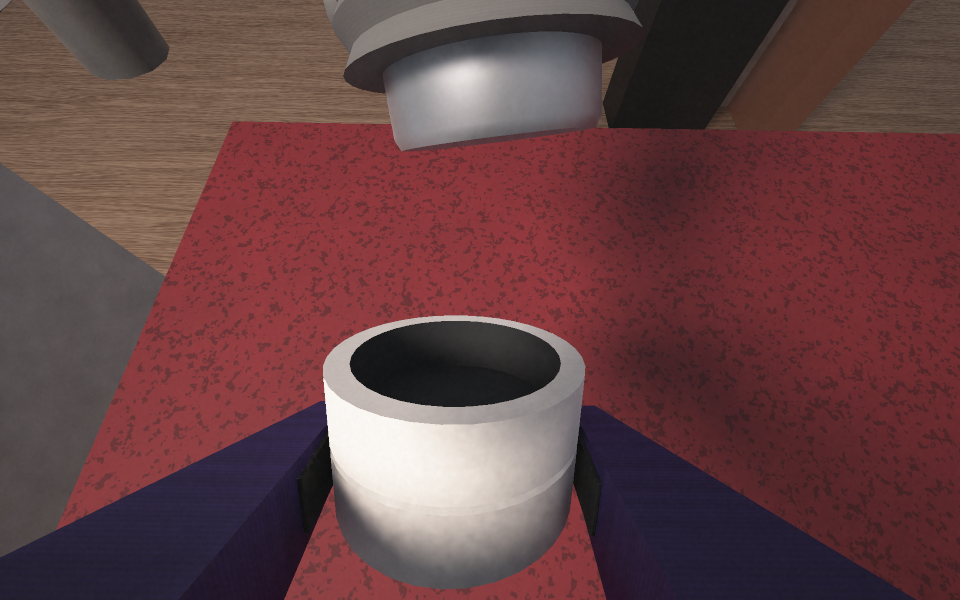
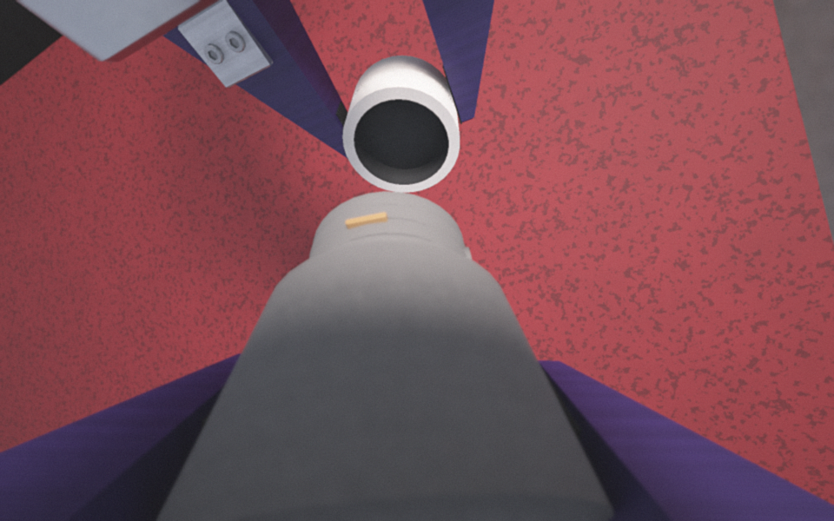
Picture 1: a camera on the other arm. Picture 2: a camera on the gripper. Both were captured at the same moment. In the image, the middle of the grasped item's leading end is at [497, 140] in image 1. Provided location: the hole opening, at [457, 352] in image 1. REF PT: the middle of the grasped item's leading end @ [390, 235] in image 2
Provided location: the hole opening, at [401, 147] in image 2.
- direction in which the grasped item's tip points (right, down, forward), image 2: [-0.07, -0.68, 0.73]
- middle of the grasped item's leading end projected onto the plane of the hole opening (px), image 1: [490, 336]
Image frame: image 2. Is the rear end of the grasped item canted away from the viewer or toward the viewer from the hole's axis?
toward
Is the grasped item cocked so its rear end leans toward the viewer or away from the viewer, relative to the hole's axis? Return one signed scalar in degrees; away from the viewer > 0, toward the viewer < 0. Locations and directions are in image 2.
-10
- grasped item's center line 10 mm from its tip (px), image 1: [490, 64]
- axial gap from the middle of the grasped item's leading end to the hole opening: 32.1 mm
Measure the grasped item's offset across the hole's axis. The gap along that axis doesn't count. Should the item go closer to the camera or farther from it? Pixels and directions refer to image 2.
Closer
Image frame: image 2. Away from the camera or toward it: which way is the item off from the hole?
away
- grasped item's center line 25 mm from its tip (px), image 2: [390, 300]
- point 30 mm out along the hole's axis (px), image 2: [396, 208]
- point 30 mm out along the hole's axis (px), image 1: [459, 146]
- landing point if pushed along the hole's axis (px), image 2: [396, 169]
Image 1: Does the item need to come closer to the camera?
Yes.
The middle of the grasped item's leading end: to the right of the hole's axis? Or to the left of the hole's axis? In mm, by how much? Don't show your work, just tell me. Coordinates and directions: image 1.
5.4 mm right
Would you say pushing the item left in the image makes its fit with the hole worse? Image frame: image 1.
No
